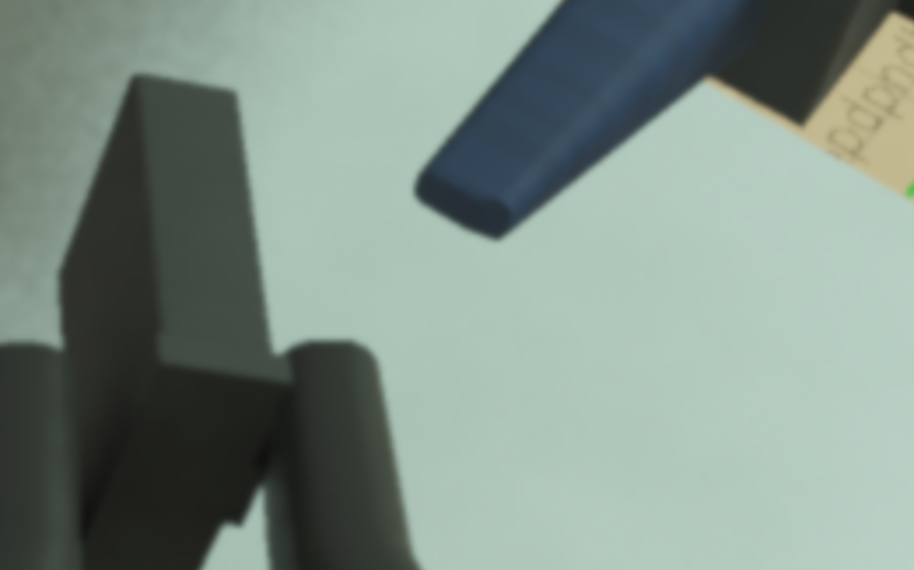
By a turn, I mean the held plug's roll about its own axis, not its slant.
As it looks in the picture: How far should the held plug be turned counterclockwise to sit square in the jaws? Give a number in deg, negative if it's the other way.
16

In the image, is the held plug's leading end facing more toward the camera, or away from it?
Away

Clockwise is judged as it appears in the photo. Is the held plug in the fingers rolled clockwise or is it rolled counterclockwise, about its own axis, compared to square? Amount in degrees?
Clockwise, 16°
